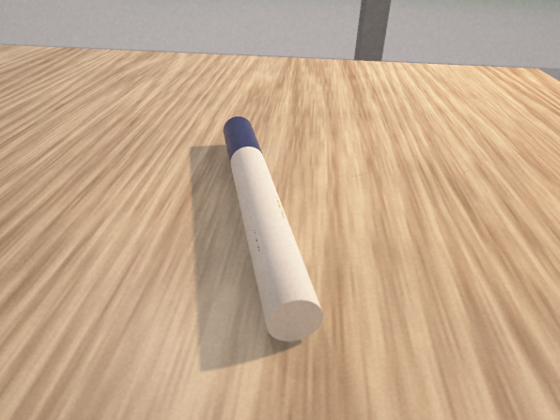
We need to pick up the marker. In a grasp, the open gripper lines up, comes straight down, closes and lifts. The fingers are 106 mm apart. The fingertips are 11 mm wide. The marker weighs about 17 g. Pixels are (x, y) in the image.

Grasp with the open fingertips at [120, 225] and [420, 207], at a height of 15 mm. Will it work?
No
